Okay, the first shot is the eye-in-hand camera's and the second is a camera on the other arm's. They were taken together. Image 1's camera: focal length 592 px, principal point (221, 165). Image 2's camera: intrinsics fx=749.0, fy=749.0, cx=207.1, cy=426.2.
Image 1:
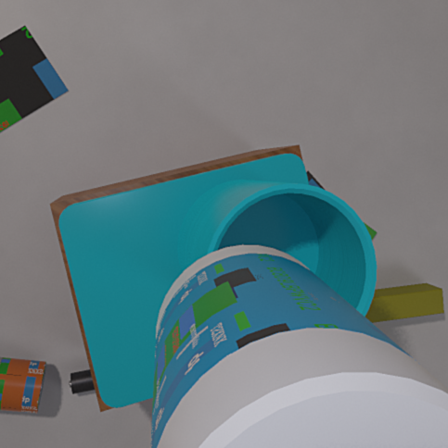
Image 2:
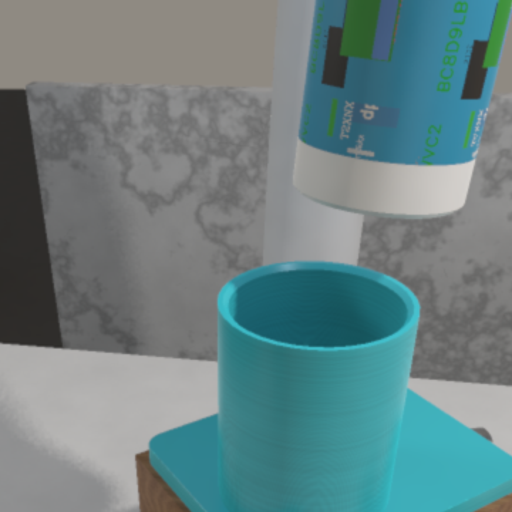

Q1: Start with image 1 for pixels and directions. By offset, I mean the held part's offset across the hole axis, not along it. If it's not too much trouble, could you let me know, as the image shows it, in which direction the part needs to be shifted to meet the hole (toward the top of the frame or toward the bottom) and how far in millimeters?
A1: Toward the top of the frame, 14.5 mm

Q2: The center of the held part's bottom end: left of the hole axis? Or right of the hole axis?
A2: left

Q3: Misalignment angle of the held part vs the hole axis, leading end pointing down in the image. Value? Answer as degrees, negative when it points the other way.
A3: -2.2

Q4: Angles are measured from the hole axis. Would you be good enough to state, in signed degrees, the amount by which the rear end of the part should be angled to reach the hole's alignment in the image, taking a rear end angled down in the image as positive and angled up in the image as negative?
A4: -2.2°
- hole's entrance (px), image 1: (293, 273)
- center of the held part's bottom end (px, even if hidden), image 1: (245, 332)
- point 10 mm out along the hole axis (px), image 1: (301, 277)
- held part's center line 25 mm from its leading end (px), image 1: (256, 358)
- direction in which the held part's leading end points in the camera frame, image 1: [-0.09, -0.03, 0.99]
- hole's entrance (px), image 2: (317, 300)
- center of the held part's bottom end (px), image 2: (376, 195)
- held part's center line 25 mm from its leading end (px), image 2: (389, 124)
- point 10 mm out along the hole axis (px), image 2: (319, 275)
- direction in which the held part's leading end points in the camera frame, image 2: [-0.07, 0.85, 0.52]
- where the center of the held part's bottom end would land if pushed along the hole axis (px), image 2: (366, 275)
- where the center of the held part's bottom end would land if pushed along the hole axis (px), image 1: (227, 311)
